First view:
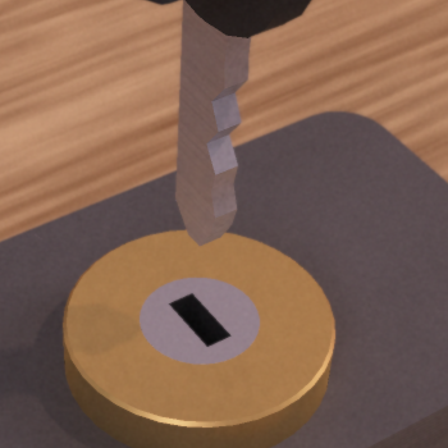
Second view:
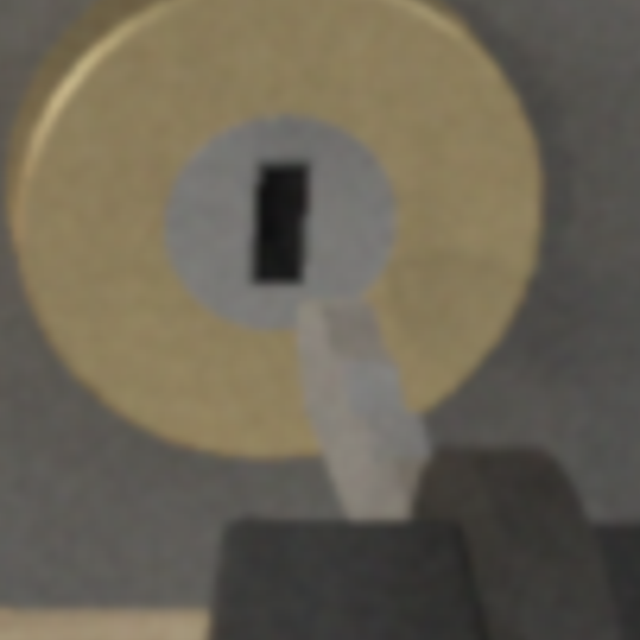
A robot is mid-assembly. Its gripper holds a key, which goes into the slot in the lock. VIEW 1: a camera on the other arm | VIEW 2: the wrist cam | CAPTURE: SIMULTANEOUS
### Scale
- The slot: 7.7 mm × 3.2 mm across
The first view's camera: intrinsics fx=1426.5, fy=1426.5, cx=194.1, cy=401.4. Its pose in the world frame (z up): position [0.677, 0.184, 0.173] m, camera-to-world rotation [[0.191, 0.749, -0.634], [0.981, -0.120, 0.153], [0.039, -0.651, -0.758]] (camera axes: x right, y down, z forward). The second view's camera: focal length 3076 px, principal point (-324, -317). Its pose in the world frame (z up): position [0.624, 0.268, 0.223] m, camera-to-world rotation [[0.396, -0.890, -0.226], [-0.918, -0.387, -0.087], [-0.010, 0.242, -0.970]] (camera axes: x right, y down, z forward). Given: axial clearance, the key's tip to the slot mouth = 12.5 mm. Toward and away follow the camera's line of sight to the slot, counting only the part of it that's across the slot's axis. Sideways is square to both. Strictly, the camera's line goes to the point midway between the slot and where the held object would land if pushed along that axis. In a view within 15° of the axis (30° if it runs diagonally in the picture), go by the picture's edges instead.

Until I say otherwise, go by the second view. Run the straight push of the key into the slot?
Yes. It's lined up and straight, so push it straight in.
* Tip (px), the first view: (204, 235)
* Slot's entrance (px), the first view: (199, 320)
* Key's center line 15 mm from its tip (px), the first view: (211, 118)
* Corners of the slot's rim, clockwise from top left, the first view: (168, 304), (192, 293), (231, 336), (207, 347)
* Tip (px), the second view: (323, 320)
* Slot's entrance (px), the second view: (280, 223)
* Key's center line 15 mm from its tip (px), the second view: (384, 458)
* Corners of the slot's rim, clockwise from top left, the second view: (256, 159), (312, 160), (304, 286), (248, 285)
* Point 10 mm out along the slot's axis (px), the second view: (314, 300)
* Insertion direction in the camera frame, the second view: [0.01, -0.24, 0.97]
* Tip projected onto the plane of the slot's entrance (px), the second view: (280, 223)
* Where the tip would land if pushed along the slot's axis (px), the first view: (199, 320)
